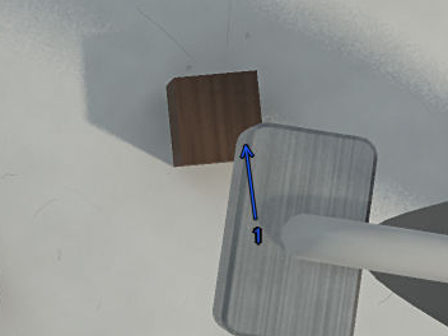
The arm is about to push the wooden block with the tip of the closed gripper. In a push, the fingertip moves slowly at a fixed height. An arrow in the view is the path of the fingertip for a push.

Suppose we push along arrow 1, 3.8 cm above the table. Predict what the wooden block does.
It slides, and turns counterclockwise by about 20° (seen from above).
